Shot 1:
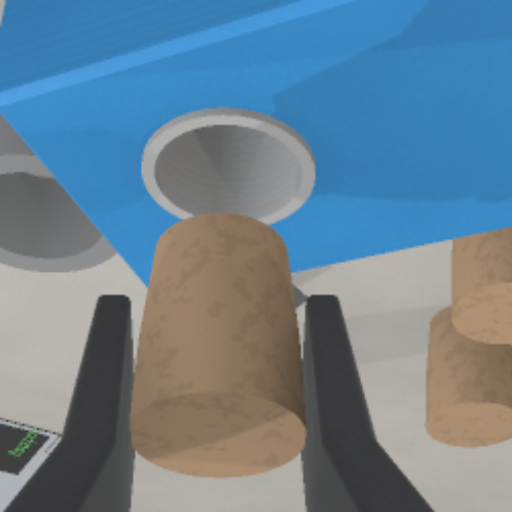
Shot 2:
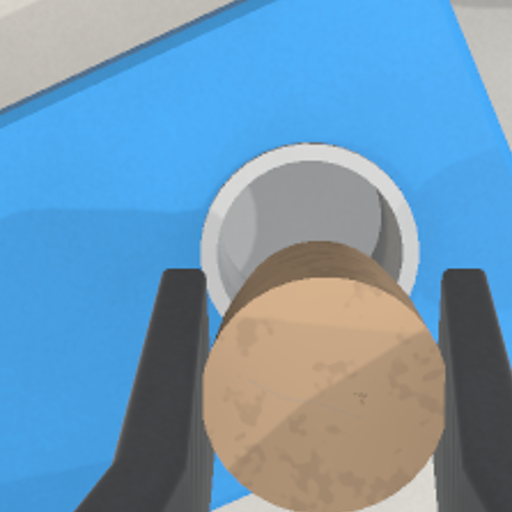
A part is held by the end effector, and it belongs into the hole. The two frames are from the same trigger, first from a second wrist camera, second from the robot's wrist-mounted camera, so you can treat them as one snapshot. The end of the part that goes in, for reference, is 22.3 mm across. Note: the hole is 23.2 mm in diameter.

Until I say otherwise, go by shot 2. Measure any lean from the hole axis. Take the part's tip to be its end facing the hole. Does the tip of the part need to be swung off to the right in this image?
No.
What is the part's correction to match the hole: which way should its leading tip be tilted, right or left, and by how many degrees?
Left, 2 degrees
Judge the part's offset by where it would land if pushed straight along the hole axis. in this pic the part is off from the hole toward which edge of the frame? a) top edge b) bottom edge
b
